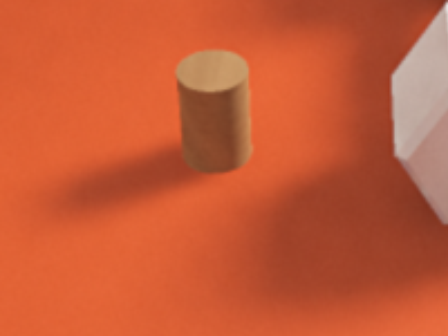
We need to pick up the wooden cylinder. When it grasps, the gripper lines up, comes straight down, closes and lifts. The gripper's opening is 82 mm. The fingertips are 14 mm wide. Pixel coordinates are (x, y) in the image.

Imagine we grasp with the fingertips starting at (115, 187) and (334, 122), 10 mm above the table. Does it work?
Yes
